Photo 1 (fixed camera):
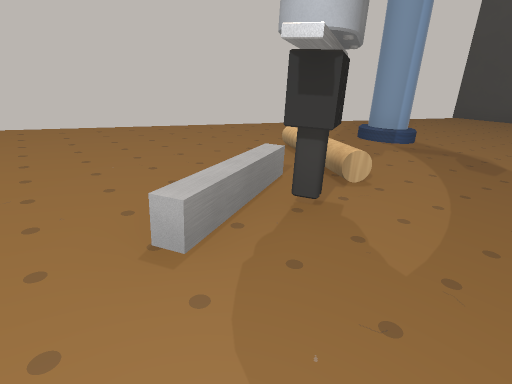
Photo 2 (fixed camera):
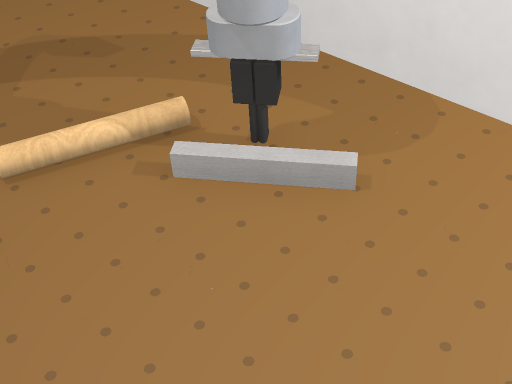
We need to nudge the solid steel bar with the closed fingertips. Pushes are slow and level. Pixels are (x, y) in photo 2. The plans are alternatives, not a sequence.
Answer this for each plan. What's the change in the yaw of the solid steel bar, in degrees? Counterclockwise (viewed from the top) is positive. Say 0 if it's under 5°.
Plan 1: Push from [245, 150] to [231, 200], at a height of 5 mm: 38
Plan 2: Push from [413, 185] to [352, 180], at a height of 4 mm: 0
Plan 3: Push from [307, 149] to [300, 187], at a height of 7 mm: -25
